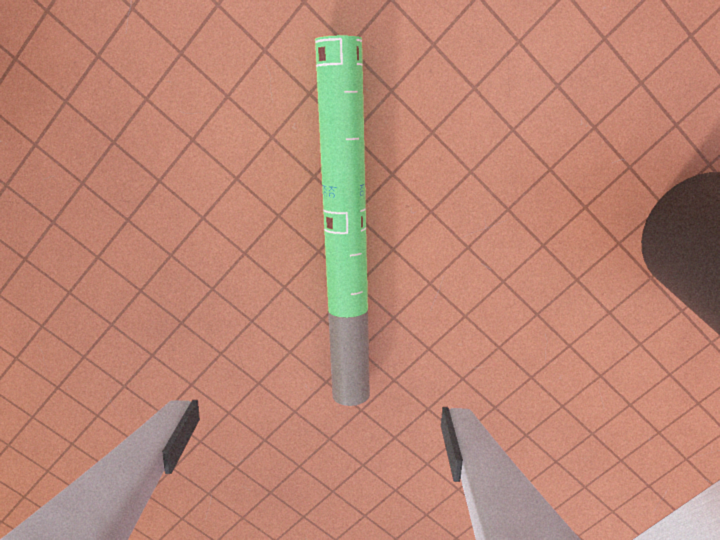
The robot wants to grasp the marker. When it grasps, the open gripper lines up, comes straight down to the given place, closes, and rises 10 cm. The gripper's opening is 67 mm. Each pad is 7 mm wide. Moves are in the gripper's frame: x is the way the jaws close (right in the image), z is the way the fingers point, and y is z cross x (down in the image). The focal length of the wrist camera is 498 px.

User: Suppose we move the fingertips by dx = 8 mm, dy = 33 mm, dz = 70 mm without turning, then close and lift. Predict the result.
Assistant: It's held firmly, and lifts cleanly.

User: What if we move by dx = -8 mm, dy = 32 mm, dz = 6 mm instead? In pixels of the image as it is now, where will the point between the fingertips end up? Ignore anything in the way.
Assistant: [294, 490]

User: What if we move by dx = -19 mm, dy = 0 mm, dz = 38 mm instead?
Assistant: [274, 346]

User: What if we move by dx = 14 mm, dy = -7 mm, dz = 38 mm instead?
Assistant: [371, 331]

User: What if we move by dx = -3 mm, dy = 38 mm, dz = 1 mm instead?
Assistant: [309, 516]

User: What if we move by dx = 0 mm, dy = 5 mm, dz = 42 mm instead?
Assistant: [330, 356]

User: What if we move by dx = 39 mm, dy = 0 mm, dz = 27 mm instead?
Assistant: [446, 366]

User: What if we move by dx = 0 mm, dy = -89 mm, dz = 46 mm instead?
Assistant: [333, 75]
